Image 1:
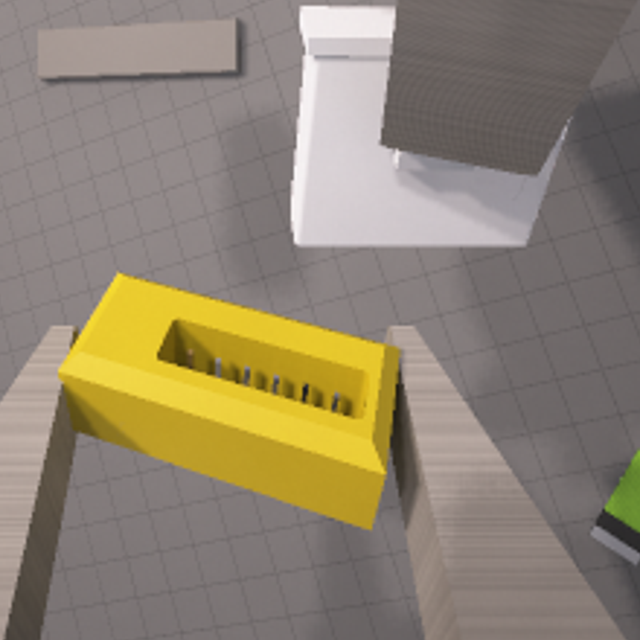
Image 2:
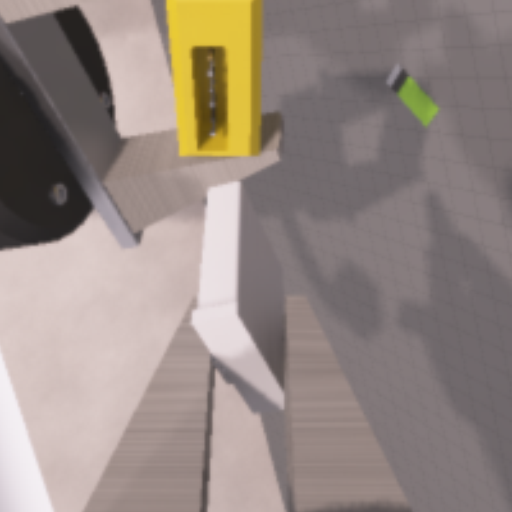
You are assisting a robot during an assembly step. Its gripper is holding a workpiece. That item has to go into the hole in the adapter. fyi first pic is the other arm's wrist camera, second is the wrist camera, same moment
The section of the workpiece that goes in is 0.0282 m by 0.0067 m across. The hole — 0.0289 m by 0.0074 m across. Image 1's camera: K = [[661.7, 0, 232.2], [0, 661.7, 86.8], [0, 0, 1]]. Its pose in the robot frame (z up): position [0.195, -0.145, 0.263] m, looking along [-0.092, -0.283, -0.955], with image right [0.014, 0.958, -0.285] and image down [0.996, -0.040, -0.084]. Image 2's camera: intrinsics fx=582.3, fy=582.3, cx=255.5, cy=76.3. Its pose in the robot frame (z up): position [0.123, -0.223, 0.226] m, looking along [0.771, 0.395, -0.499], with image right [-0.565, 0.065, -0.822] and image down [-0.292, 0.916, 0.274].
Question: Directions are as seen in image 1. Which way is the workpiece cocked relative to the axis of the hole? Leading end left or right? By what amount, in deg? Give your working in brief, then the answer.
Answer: Leading end at (405,228)
10 mm back along its center line: (419,164)
If it were straight, that would be at (419,164)
The difference has a component of 0.0 px left
At about 8.91 px/mm, that's 0.0 / 8.91 = 0.0 mm
Its back end leans asin(0.0 / 10) = 0° that way
So: 0°

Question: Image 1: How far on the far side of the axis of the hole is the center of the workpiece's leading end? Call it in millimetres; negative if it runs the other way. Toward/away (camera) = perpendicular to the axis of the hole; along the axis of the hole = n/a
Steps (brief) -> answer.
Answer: Image 1: leading end at (405,228), hole at (262,365)
Image 2: leading end at (247,230), hole at (211,102)
Let g be the gap along the axis, d the offset away from image 1's camera, and s the offset to the right in image 1
s ≈ 15.6 mm
In image 1 it looks 17.5 mm out along the axis: 0.59 g + 0.8 d - 0.11 s = 17.5
In image 2 it looks 9.9 mm across the axis (right is positive): 0.98 d + 0.18 s = 9.9
Solving: g = 22.8 mm, d = 7.2 mm
So: 7.2

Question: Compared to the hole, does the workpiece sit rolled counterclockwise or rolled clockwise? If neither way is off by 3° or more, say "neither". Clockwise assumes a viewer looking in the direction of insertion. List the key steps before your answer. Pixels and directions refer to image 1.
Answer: Across its leading end, its midline runs from (292,227) to (517,228)
Matched to the hole, that would run from (294,203) to (525,255)
So it's rolled about 19° counterclockwise
So: Counterclockwise

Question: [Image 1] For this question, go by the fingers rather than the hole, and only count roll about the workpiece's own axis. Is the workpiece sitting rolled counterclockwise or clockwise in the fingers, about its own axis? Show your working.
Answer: Across its leading end, its midline runs from (292,227) to (517,228)
Square in the fingers, that would run from (294,203) to (525,255)
So it's rolled about 19° counterclockwise
So: Counterclockwise
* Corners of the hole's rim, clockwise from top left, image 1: (174,317), (371,372), (363,421), (154,358)
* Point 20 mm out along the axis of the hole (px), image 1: (270,261)
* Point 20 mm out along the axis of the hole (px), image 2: (204,166)
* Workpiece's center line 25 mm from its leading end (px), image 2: (246,349)
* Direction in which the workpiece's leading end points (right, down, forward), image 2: [0.00, -0.58, 0.82]
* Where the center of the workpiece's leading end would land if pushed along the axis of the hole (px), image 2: (248,153)
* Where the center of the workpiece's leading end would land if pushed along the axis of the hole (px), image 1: (379,346)
